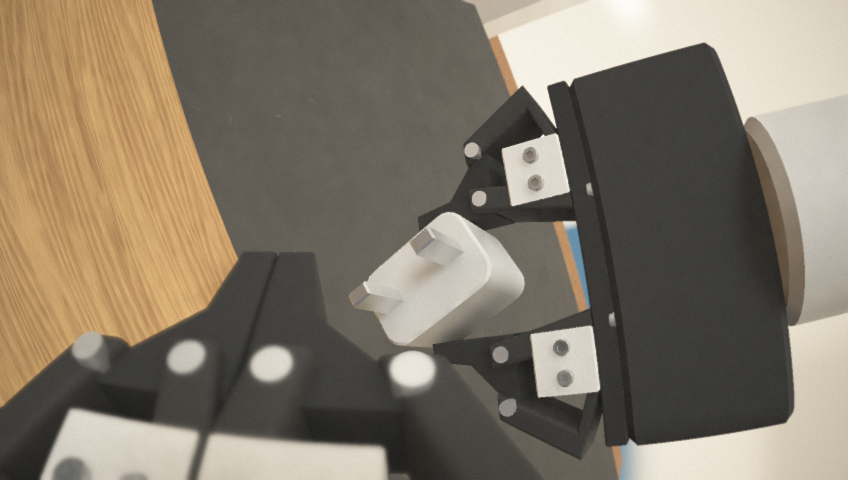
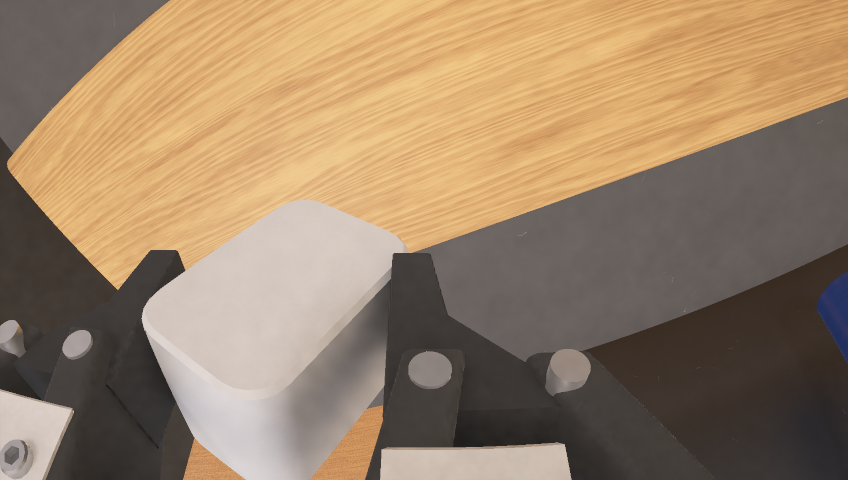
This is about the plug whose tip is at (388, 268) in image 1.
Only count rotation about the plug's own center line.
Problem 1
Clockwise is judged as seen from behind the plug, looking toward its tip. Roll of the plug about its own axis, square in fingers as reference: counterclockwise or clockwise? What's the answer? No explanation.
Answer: clockwise
